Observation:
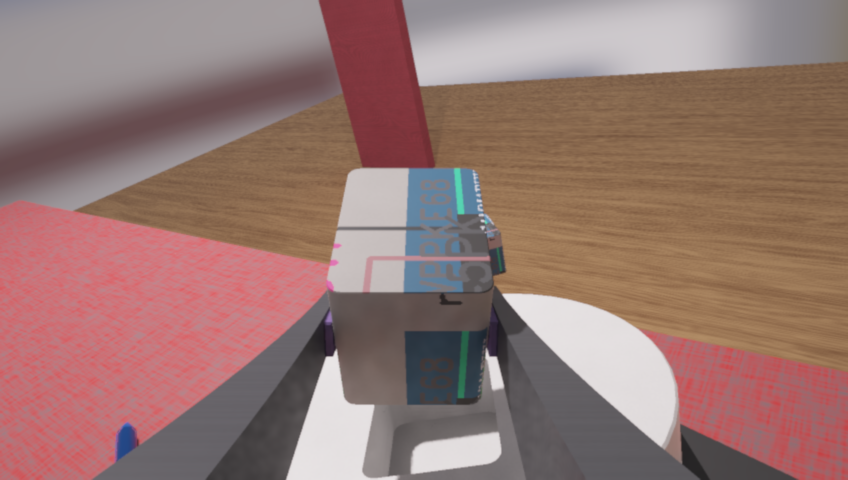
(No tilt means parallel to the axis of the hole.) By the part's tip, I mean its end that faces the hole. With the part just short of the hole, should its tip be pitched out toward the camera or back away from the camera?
Out toward the camera

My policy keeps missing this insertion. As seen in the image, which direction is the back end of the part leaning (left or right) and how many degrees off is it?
Right, 8 degrees
